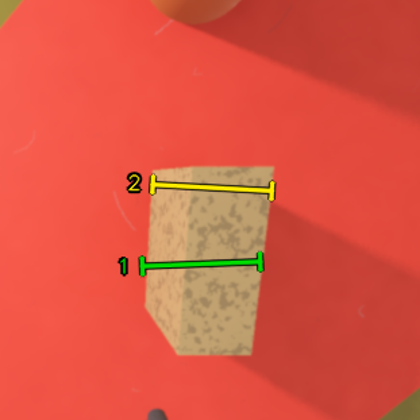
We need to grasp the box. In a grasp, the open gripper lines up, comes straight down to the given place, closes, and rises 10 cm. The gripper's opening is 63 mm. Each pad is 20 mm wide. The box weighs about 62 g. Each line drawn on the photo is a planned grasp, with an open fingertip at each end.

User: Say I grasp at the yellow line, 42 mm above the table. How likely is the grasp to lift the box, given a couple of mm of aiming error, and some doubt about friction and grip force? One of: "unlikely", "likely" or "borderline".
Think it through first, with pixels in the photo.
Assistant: Open fingertips: (152, 184) and (271, 190)
Way in: clear.
The fingers overlap it by 37 mm from their tips.
Width at the pads: 35 mm
Once gripped, the pads press on it head-on.
Weight: about 62 g
Center of mass: (196, 251), 38 mm horizontally from the middle of where it's gripped
The pads can hold that.
Answer: likely
